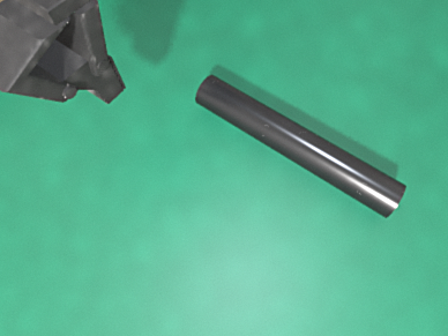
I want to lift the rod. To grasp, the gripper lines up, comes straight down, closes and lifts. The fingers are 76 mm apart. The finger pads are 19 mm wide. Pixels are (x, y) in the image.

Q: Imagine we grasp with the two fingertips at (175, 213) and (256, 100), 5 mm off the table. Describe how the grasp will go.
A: It's held firmly, and lifts cleanly.
